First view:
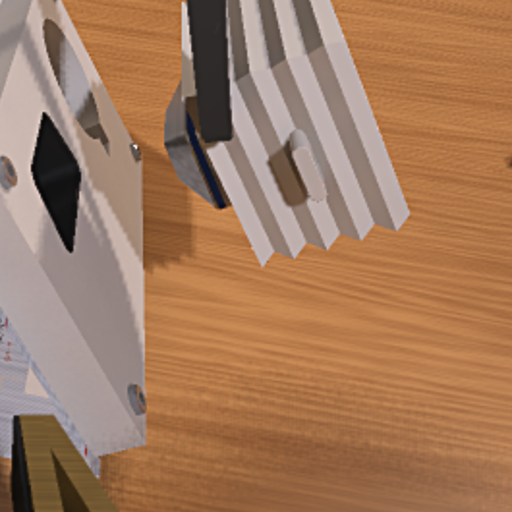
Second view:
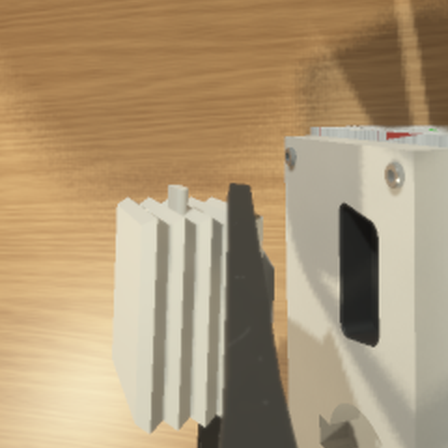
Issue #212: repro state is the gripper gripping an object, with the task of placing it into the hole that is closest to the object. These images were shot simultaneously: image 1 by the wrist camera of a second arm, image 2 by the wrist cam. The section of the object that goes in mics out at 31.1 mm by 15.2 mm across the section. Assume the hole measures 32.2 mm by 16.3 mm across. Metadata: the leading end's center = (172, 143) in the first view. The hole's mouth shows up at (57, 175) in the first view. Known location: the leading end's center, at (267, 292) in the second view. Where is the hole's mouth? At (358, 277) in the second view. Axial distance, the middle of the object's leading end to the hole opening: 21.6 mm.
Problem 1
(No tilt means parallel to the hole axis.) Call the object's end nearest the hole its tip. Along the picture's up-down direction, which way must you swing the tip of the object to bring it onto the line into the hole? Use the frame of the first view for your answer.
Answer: Downward
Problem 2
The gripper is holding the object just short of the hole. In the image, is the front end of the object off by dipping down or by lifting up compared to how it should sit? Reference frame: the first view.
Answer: up
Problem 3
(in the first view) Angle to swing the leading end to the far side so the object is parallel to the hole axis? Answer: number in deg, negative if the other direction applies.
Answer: -3
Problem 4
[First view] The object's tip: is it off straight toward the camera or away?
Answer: Away, by 3°.
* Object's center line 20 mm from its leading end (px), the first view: (282, 104)
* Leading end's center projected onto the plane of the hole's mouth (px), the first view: (66, 184)
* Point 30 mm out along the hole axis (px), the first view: (210, 115)
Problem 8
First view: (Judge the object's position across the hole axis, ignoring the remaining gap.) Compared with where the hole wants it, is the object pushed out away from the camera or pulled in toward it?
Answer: Pushed out
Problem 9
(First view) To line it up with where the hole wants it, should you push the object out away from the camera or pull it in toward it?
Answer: Pull in
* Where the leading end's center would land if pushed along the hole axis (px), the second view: (350, 281)
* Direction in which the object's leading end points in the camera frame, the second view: [0.95, 0.03, 0.31]
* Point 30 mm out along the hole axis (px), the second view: (237, 292)
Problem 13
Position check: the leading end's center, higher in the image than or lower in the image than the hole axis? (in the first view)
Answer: Lower
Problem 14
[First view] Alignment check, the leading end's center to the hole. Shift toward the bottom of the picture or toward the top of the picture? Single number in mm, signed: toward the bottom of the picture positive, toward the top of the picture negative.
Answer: -2.2
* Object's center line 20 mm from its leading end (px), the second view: (182, 297)
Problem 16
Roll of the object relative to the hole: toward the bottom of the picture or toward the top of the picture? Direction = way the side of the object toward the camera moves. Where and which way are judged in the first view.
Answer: Down
